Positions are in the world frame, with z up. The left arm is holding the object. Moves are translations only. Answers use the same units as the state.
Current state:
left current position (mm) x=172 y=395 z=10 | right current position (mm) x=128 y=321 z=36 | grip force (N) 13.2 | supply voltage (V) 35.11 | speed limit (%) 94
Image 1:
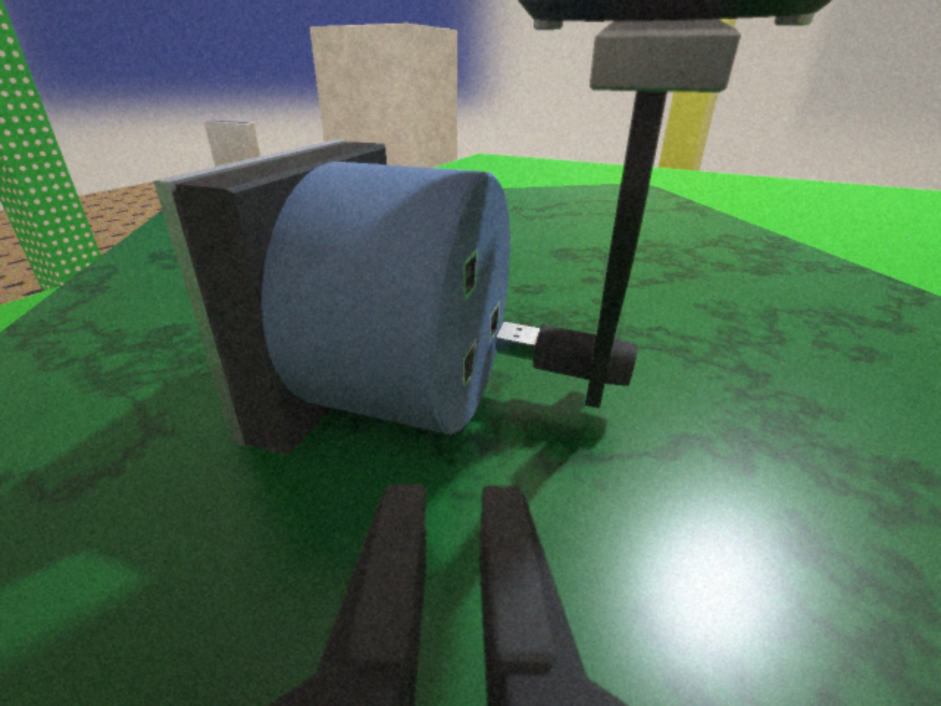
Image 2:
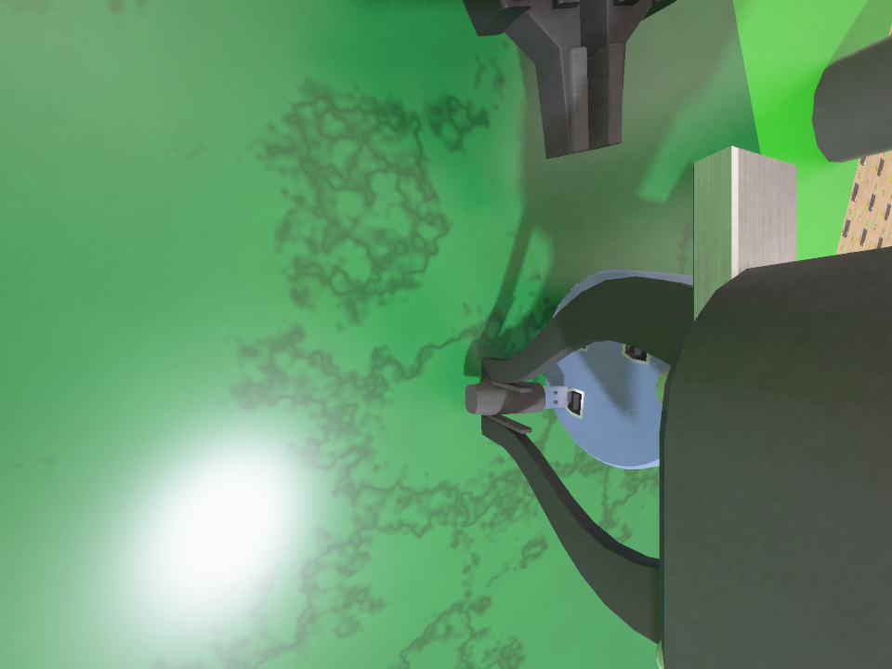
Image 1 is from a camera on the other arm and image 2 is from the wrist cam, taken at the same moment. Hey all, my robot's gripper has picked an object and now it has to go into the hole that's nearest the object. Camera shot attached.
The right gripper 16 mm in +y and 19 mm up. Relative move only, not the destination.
x=0 y=16 z=19
